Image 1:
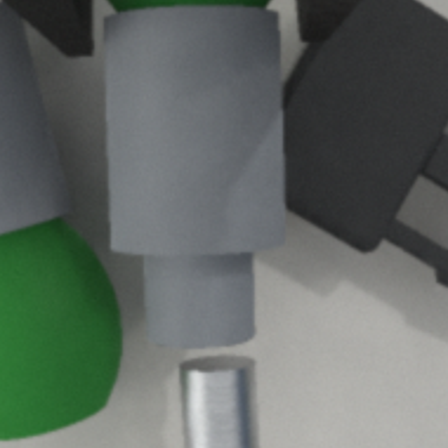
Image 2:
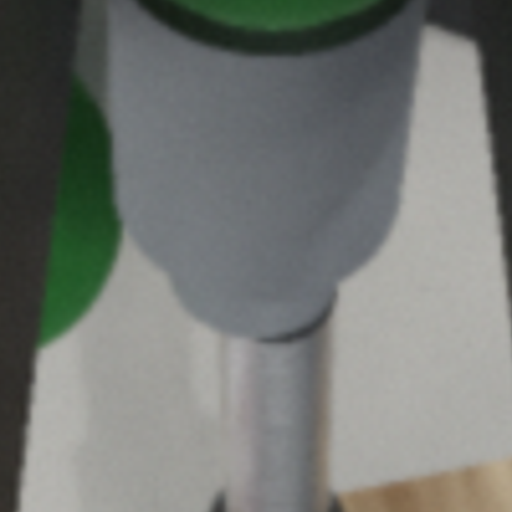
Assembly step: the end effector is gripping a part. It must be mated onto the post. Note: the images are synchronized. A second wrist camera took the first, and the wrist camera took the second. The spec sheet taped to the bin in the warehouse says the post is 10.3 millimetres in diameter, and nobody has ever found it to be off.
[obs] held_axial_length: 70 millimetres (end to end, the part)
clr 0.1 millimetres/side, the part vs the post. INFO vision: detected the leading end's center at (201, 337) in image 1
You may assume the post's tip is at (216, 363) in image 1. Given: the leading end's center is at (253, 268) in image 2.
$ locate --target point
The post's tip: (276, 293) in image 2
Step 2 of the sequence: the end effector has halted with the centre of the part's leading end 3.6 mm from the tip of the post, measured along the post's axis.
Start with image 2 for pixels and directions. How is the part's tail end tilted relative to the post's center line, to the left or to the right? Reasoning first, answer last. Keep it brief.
Leading end at (253, 268)
30 mm back along its center line: (264, 43)
If it were straight, that would be at (250, 40)
The difference has a component of 14.3 px to the right
At about 13.53 px/mm, that's 14.3 / 13.53 = 1.1 mm
Its tail end leans asin(1.1 / 30) = 2° that way, so its leading end points to the left
Answer: Right
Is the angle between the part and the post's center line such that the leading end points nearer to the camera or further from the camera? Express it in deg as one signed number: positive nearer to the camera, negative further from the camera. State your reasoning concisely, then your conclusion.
If it were straight, the part would be seen about 34° from end-on
It's seen about 34° from end-on
Its tail end leans 34 - 34 = 0°
Answer: 0
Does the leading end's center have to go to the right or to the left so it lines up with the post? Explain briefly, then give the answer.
Leading end at (253, 268), post at (276, 293)
Gap along the axis ≈ 3.6 mm
Pushed straight on, it lands at (254, 292)
Its miss has a component of 22.0 px to the left
Scale that way ≈ 11.74 px/mm
Offset = 22.0 / 11.74 = 1.9 mm
Answer: Right
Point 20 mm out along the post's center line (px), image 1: (207, 214)
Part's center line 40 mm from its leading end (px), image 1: (192, 34)
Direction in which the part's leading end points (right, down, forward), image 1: [0.03, 0.99, 0.12]
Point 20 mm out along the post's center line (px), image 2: (276, 152)
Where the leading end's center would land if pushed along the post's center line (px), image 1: (202, 364)
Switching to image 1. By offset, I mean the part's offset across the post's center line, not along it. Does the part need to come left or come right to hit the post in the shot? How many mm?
Right, 1.9 mm
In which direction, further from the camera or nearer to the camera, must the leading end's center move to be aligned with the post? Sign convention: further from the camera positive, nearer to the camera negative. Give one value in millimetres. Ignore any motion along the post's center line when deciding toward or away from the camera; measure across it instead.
-0.1
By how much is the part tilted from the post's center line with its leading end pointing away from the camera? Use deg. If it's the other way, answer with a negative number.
+1
